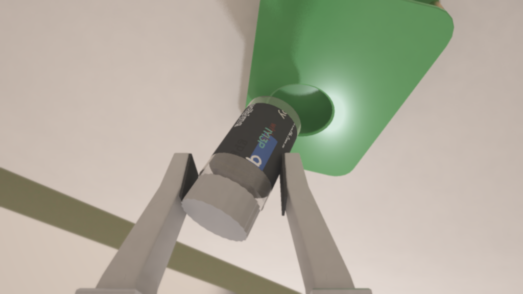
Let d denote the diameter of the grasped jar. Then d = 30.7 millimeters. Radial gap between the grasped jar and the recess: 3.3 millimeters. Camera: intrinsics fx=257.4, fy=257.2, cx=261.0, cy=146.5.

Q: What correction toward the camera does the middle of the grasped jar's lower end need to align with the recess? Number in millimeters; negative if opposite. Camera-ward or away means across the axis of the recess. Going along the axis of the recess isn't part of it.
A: -4.6
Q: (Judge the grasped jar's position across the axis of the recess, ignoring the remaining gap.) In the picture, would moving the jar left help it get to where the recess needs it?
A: No
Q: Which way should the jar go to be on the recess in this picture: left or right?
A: right
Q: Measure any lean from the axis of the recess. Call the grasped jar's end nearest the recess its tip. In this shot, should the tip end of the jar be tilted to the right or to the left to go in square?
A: It should be tilted to the left.
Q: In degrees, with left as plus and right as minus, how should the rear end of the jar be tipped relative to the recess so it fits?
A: -14°
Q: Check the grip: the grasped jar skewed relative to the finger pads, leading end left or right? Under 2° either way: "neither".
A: right
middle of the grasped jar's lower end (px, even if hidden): [274, 117]
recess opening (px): [298, 112]
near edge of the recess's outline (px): [304, 85]
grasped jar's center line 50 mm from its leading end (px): [230, 192]
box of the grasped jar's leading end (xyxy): [252, 96, 298, 135]
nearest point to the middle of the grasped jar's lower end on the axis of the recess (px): [297, 127]
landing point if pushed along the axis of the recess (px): [277, 103]
